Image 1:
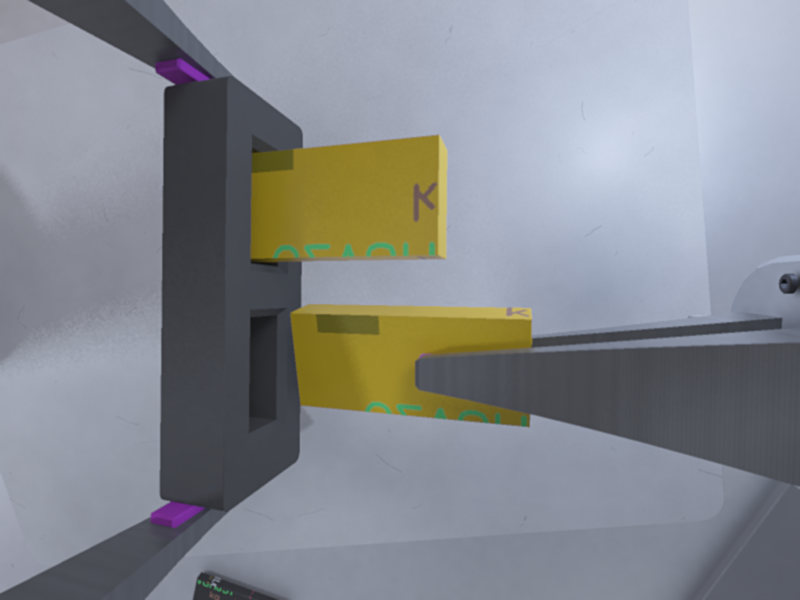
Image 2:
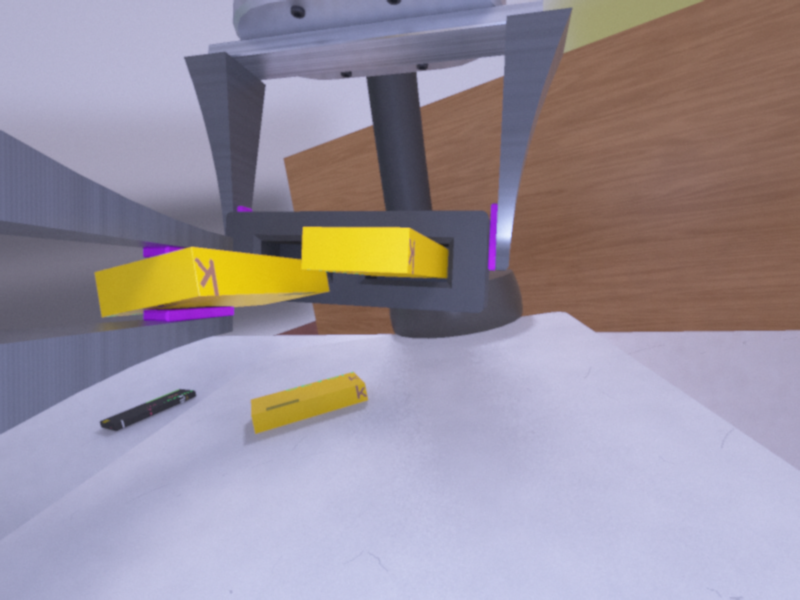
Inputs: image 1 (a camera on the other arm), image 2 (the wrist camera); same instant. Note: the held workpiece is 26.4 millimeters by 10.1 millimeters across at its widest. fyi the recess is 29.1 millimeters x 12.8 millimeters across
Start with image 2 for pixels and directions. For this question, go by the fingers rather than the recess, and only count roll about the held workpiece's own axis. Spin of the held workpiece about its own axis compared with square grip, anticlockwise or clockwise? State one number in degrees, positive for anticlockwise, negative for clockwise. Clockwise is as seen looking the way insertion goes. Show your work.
Across its tip, its midline runs from x=290, y=269 to x=295, y=298
Square in the fingers, that would run from x=293, y=269 to x=293, y=298
So it's rolled about 11° anticlockwise
=> 11
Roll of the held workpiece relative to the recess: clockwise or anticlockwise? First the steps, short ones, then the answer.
Across its tip, its midline runs from x=290, y=269 to x=295, y=298
Matched to the recess, that would run from x=293, y=269 to x=292, y=298
So it's rolled about 13° anticlockwise
=> Anticlockwise
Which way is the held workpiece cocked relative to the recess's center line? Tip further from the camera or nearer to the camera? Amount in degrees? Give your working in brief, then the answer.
If it were straight, the held workpiece would be seen about 30° from end-on
It's seen about 30° from end-on
Its back end leans 30 - 30 = 0°
=> 0°
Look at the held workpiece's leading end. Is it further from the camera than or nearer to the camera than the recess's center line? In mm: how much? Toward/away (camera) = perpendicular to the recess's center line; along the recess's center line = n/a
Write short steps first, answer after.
Image 2: tip at x=293, y=284, recess at x=292, y=258
Image 1: tip at x=304, y=353, recess at x=269, y=371
Let g be the gap along the axis, d the offset away from image 2's camera, and s the offset downward in image 2
s ≈ 9.3 mm
In image 2 it looks -1.4 mm out along the axis: 0.51 g + 0.86 d - 0.05 s = -1.4
In image 1 it looks 8.7 mm out along the axis: 0.84 g + 0.1 d + 0.54 s = 8.7
Solving: g = 4.9 mm, d = -4.0 mm
=> 4.0 mm nearer
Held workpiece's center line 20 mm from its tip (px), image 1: x=371, y=357
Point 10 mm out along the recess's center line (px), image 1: x=303, y=374
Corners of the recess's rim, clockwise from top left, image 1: x=255, y=317, x=283, y=315, x=282, y=420, x=253, y=435
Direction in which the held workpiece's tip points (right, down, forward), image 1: [-0.96, -0.01, 0.27]
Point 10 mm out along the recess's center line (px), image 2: x=276, y=256
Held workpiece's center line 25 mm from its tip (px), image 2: x=249, y=283
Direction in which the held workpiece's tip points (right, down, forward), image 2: [0.27, -0.03, 0.96]
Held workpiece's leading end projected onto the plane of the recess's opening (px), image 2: x=300, y=284
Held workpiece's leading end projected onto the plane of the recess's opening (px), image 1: x=289, y=353
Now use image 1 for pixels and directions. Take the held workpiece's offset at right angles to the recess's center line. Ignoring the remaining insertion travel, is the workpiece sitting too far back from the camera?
Yes.
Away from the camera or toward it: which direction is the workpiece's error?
Away from the camera.
